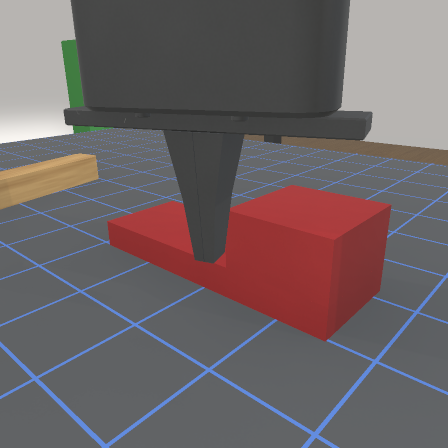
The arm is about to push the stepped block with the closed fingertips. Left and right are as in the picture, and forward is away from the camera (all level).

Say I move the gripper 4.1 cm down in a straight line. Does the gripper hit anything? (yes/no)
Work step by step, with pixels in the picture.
Path of the gripper's tip: (210, 257) to (212, 347)
Height above the table: 3.3 cm to -0.9 cm
After 3.4 cm, a finger hits the table at (215, 326).
Answer: yes
